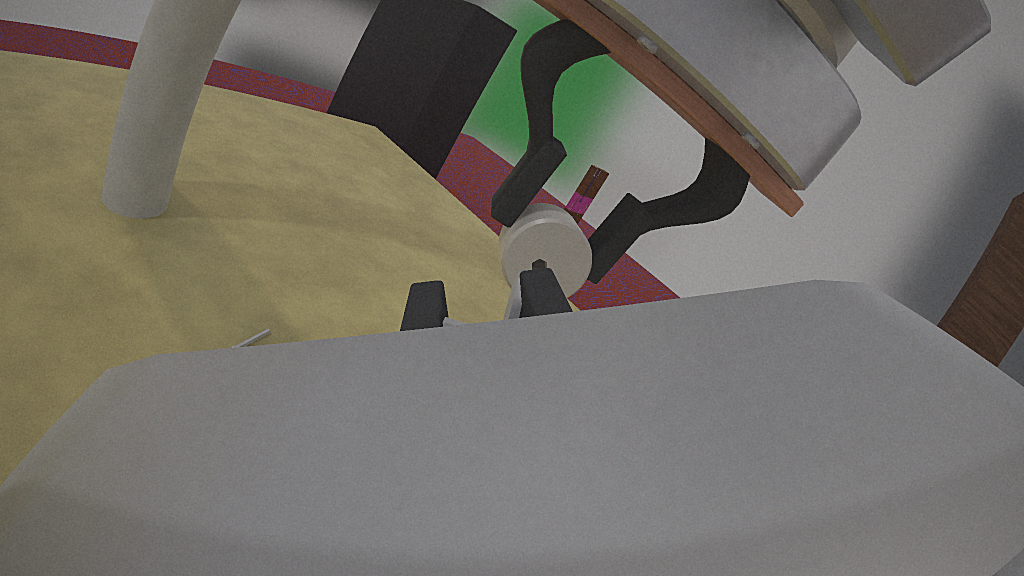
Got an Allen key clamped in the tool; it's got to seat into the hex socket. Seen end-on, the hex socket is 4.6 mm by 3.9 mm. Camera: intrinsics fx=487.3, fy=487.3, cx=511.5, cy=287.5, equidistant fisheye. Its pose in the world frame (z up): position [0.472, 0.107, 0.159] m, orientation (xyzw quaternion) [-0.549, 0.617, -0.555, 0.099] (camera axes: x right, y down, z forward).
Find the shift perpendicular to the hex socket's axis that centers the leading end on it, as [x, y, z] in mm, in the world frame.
[-2.5, -6.2, -0.3]
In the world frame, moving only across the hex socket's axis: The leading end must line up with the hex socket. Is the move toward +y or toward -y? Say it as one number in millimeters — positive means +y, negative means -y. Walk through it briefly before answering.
Move to the right ≈ 4.5 mm, along [-0.24, -0.67, 0.71]
Move away from the viewer ≈ 4.9 mm, along [-0.29, -0.65, -0.71]
y: 4.5 × -0.67 + 4.9 × -0.65 = -6.2 mm
Answer: -6.2
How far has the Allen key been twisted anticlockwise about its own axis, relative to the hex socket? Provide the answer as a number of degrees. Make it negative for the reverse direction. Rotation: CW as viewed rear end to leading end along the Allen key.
15
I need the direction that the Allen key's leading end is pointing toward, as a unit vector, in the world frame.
[0.85, -0.53, 0.02]
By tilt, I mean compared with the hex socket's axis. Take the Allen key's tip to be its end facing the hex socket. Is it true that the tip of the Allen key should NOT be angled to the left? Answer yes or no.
no
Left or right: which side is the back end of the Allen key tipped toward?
Left
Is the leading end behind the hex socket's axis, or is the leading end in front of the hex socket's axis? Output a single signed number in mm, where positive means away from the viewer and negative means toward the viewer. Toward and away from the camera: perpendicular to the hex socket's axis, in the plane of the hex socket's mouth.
-4.9
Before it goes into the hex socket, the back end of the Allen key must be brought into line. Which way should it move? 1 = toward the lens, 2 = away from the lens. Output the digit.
2
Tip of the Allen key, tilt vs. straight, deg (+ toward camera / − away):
-5°
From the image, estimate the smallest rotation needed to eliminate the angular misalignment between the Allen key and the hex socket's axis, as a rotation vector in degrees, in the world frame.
[2, 3, 10]
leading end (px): (523, 276)
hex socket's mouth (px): (539, 266)
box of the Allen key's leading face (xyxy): [515, 269, 530, 283]
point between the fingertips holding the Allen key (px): (484, 304)
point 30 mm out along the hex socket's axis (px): (558, 322)
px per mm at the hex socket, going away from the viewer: 3.5
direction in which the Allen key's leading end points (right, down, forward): [0.10, -0.38, 0.92]
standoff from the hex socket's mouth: 14.0 mm
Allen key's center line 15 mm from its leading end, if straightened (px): (530, 305)
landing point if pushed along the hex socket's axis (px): (517, 254)
